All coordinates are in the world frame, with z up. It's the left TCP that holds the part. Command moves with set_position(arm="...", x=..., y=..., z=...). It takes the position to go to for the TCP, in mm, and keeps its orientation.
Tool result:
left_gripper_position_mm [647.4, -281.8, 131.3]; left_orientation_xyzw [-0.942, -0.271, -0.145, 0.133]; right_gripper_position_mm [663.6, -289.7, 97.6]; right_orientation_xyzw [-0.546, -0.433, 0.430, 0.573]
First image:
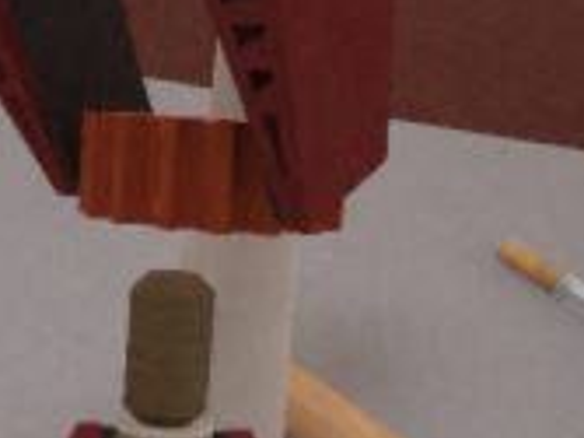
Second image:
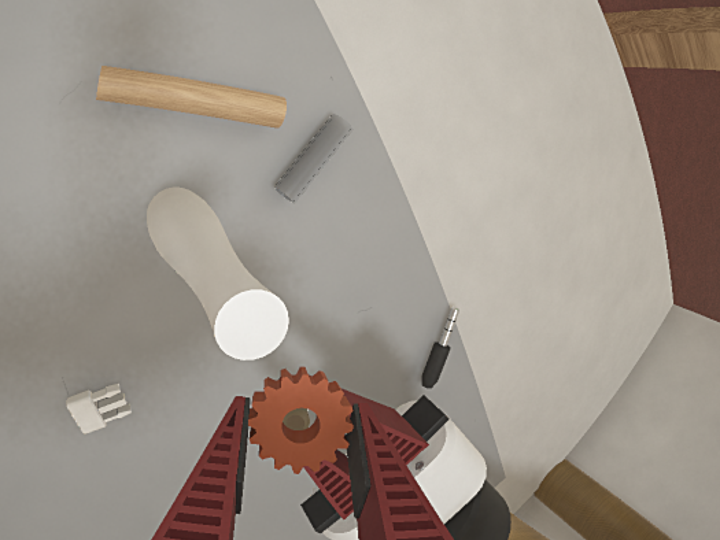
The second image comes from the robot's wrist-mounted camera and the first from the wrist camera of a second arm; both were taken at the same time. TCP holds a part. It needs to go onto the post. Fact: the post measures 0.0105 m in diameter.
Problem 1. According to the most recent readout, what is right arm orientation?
[-0.546, -0.433, 0.430, 0.573]

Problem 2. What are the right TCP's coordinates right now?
[663.6, -289.7, 97.6]
